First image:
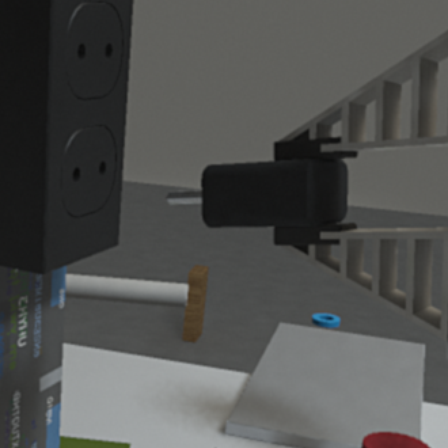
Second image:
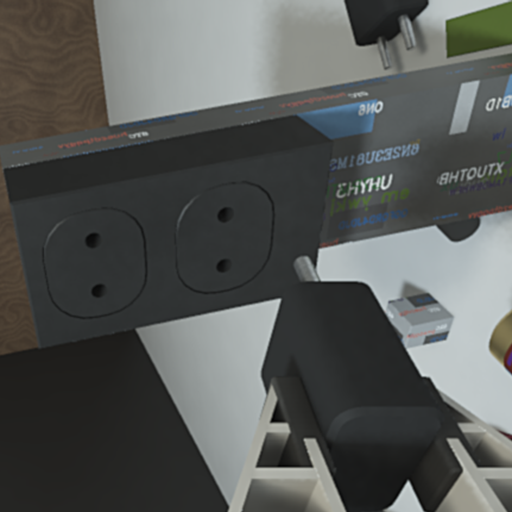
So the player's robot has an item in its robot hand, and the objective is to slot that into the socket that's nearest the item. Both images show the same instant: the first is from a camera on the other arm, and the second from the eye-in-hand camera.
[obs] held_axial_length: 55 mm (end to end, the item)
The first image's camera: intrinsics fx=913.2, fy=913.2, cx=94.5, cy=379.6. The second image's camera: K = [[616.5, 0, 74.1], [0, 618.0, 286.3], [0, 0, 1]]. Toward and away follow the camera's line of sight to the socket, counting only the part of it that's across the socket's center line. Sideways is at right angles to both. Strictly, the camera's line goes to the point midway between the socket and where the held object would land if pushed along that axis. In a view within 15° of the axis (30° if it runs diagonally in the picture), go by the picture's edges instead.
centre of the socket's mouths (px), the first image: x=89, y=171
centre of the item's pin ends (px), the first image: x=182, y=197
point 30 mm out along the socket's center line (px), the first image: x=162, y=182
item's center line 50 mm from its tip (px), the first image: x=316, y=192
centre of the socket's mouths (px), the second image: x=224, y=240
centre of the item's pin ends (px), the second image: x=293, y=290
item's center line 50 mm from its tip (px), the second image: x=360, y=447
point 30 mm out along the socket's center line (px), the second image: x=264, y=294
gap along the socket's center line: 36.0 mm
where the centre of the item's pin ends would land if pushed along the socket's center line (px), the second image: x=240, y=225
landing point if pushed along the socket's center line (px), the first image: x=95, y=183
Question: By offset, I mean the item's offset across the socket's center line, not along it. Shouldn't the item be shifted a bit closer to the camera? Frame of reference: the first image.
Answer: Yes
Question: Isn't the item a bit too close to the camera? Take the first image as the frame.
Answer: No
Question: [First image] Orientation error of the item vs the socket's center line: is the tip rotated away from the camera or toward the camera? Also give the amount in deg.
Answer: away, 6°
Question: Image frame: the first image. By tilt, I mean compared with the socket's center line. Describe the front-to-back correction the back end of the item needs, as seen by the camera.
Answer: Leaning away from the camera
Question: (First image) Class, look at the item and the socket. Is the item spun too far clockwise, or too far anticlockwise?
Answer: clockwise
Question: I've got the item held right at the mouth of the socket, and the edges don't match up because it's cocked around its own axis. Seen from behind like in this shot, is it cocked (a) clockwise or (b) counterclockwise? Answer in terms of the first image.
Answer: a
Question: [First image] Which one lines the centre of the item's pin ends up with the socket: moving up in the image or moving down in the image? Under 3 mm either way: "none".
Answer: up
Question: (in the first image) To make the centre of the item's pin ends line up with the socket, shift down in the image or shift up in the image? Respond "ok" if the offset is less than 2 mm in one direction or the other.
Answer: up
